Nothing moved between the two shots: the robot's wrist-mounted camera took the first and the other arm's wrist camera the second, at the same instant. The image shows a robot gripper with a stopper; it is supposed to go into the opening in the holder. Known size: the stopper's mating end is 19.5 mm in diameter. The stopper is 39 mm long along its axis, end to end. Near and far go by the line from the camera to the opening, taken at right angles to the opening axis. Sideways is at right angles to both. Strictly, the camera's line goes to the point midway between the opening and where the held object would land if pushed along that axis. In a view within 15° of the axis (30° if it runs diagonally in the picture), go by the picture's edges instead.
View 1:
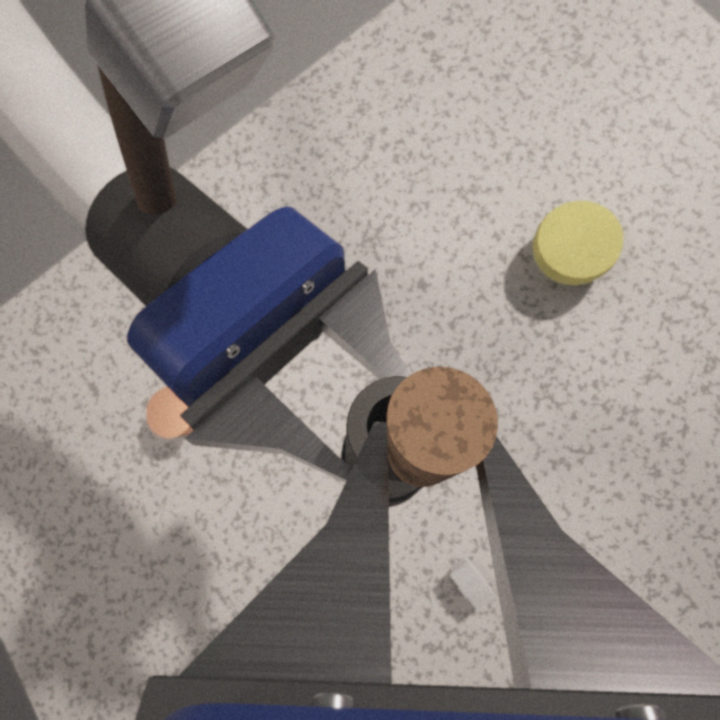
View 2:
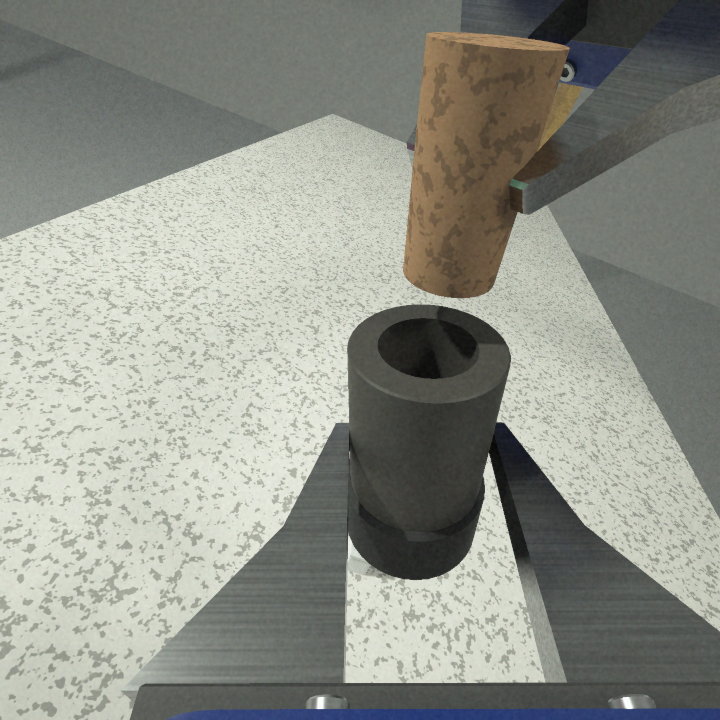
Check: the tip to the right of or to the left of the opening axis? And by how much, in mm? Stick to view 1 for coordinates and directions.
8.6 mm right

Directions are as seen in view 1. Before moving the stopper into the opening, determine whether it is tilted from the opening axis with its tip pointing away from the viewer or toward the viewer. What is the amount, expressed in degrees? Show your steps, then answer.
If it were straight, the stopper would be seen about 15° from end-on
It's seen about 11° from end-on
Its rear end leans 15 - 11 = 4° toward the viewer, so its tip points away from the viewer
=> 4° away

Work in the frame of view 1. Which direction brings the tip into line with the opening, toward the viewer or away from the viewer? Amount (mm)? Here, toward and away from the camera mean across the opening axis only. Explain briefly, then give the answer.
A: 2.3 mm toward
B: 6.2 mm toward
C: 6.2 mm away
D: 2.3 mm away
View 1: tip at (421, 452), opening at (400, 426)
View 2: tip at (448, 274), opening at (428, 345)
Let g be the gap along the axis, d the offset away from view 1's camera, and s the offset to the right in view 1
s ≈ 8.6 mm
In view 1 it looks -3.9 mm out along the axis: 0.28 g + 0.95 d - 0.11 s = -3.9
In view 2 it looks 14.5 mm out along the axis: 0.81 g - 0.22 d + 0.55 s = 14.5
Solving: g = 10.4 mm, d = -6.2 mm
=> C

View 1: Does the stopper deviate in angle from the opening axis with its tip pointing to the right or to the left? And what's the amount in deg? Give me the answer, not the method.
2° right

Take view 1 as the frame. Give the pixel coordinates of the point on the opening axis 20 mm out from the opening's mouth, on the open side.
(409, 405)

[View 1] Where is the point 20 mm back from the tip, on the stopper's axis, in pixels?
(430, 437)

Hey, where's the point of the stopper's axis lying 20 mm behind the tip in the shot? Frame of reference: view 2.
(469, 170)

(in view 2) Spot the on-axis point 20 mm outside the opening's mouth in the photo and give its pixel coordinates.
(438, 251)

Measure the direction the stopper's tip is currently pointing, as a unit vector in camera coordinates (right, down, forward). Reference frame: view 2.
[-0.07, 0.77, 0.63]

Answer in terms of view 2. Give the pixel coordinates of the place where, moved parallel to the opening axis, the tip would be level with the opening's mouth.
(442, 318)

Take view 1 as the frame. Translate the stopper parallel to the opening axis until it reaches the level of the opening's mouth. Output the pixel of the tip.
(415, 459)
